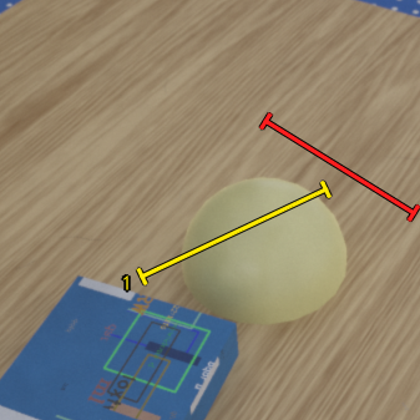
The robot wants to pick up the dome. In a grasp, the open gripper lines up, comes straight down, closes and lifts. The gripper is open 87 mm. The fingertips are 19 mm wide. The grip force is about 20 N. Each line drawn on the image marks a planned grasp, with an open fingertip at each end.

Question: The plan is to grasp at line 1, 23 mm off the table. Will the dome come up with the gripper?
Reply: No
